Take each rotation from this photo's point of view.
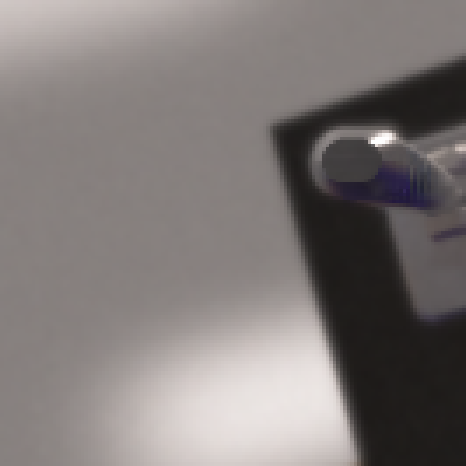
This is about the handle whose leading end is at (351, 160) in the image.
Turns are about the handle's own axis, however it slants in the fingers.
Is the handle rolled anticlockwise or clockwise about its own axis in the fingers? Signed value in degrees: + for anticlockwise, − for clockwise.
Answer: -16
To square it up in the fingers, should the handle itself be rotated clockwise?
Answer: No
